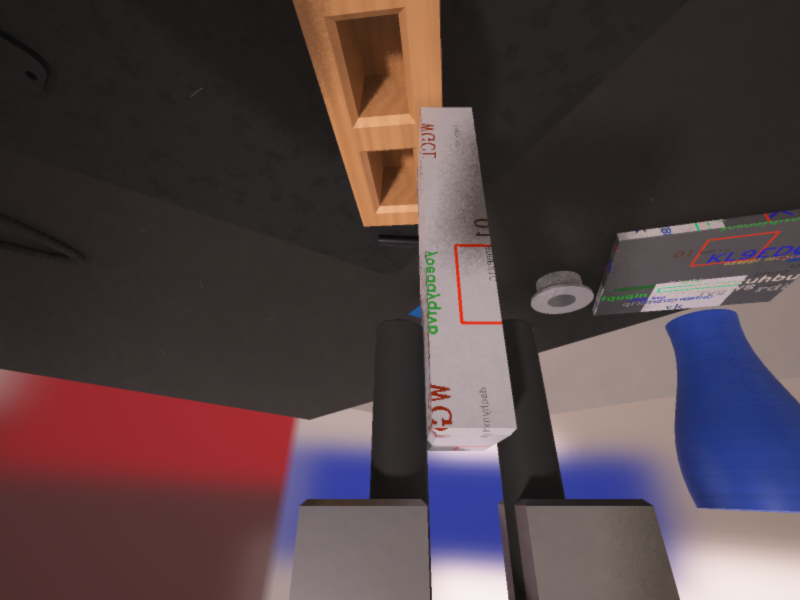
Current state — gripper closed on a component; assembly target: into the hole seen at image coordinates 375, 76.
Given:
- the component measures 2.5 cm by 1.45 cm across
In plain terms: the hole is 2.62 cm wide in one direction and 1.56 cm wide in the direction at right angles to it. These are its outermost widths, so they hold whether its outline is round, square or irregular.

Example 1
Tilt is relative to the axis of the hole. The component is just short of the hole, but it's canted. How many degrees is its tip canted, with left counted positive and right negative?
+2°

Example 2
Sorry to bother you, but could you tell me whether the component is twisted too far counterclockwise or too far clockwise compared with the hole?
Clockwise

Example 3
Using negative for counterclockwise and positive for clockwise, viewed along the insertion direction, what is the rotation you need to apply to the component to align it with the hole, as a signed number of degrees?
-7°

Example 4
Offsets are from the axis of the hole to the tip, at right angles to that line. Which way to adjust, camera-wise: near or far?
Near.

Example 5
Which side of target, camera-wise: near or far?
Far.

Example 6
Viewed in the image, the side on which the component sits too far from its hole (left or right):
Right

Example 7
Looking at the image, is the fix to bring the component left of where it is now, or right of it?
The fix is to bring it left.

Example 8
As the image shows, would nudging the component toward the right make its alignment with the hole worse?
Yes
